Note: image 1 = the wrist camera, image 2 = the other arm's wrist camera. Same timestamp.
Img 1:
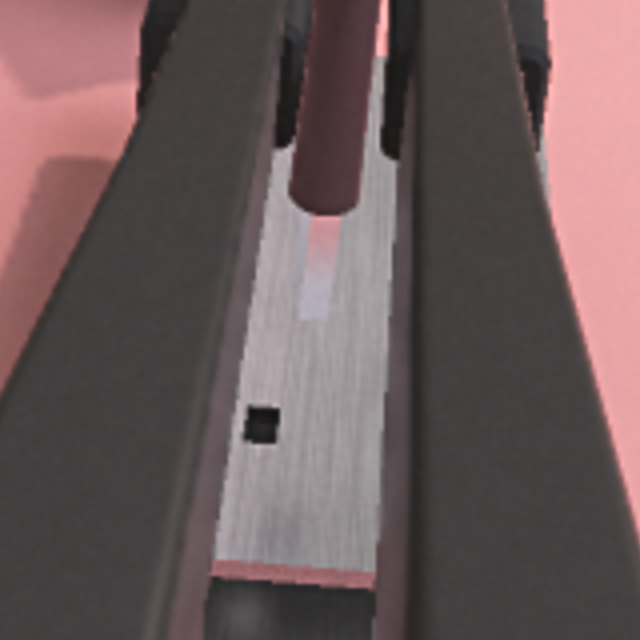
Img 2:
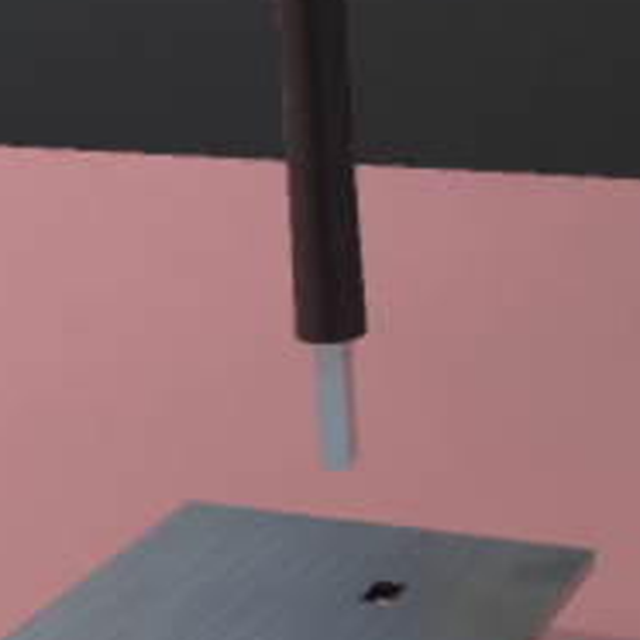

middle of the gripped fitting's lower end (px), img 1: [310, 303]
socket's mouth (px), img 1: [261, 424]
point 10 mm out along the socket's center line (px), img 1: [270, 323]
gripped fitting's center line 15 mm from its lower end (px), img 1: [330, 143]
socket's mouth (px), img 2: [383, 592]
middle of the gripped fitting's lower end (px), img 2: [339, 462]
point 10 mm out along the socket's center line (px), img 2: [379, 477]
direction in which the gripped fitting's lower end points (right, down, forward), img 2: [0.06, 0.90, 0.43]
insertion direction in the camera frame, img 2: [0.04, 0.90, 0.43]
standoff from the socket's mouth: 11 mm
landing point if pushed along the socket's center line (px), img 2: [344, 592]
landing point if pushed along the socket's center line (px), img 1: [298, 417]
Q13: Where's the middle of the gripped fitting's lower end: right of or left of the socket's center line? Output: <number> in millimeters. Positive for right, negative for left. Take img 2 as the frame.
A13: -3
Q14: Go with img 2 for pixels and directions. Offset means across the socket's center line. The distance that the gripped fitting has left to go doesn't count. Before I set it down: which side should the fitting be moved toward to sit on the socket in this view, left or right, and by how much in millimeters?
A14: Right, 3 millimeters
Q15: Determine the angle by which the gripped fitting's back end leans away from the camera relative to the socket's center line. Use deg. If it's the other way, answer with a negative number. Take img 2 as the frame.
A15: 0
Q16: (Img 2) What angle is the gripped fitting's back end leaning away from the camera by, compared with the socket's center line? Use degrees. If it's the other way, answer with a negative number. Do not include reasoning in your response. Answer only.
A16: 0
